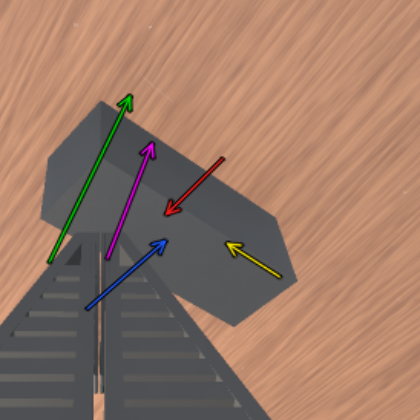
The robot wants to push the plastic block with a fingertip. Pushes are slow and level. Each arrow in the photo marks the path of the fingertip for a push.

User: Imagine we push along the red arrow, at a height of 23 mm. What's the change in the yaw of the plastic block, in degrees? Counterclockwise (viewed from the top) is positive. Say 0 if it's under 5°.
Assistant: 21
